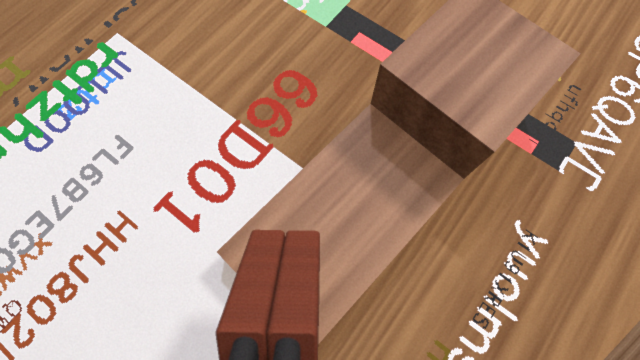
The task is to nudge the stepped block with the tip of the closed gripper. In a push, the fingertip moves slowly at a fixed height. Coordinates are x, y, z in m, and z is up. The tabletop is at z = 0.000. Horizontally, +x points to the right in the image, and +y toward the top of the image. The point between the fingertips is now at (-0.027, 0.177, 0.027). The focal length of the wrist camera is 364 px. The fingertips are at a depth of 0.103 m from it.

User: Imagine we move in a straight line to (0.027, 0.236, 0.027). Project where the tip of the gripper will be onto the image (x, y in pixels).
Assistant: (453, 87)

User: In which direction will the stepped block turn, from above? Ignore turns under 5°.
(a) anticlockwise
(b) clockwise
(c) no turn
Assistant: c

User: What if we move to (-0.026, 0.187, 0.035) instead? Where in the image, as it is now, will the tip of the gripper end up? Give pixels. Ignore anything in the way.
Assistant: (288, 225)
